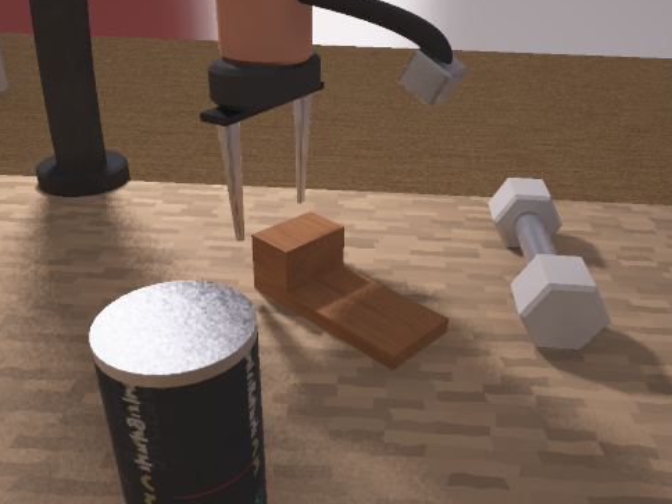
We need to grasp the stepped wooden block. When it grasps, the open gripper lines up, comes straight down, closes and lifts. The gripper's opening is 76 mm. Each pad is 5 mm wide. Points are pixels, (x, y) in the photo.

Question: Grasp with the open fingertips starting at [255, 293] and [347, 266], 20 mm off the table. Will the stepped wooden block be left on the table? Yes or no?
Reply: Yes
